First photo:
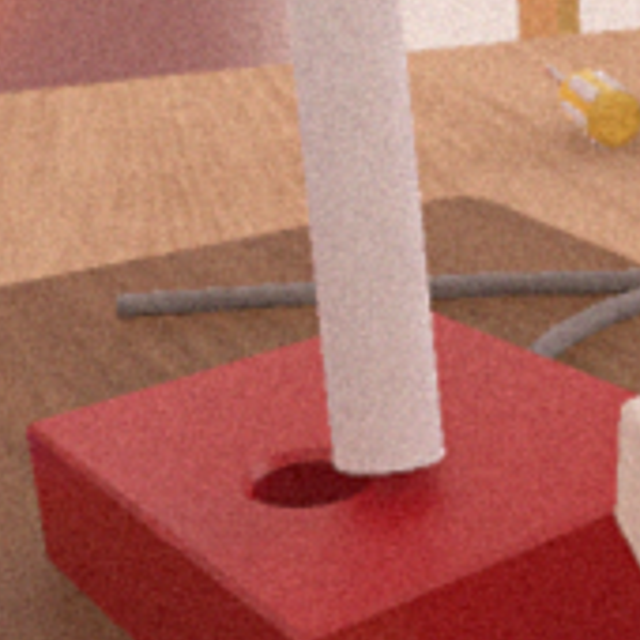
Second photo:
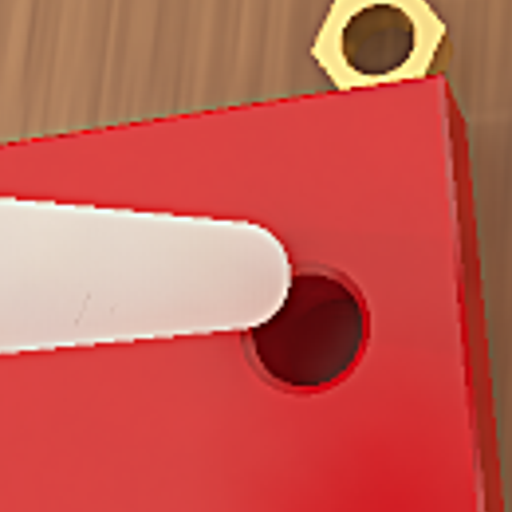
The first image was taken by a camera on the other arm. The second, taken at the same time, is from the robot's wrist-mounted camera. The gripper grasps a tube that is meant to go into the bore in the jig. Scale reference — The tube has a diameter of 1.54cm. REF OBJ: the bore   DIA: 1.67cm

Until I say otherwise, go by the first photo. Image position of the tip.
[389, 459]

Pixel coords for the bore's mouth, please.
[309, 476]

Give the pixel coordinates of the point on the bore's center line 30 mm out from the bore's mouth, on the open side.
[289, 276]

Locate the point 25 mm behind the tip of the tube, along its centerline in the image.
[371, 282]

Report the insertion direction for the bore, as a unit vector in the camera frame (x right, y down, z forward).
[0.07, 0.94, 0.33]

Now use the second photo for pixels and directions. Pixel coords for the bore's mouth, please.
[304, 328]

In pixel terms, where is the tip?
[240, 275]

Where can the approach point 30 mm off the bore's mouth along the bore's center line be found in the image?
[239, 286]

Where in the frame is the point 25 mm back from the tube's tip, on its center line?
[163, 275]

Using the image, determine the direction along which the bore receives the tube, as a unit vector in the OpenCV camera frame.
[0.26, 0.21, 0.94]

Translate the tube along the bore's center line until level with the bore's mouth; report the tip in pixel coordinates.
[246, 279]

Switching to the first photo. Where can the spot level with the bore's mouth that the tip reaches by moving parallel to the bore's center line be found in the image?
[390, 477]

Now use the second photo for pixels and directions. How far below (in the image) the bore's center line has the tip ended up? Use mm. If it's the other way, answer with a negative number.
-8

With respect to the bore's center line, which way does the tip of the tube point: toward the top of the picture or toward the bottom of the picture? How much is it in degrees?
11.7° up

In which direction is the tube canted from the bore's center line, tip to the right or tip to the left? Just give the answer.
right

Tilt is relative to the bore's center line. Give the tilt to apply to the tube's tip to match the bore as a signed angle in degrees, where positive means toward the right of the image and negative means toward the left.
-5.2°

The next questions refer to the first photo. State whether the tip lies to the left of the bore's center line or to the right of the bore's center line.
right

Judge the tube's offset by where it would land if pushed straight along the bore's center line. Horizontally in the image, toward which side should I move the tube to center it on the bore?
The left.

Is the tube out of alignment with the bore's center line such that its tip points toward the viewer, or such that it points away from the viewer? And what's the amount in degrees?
12.8° toward

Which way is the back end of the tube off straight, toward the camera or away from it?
Away from the camera, by 12.8°.
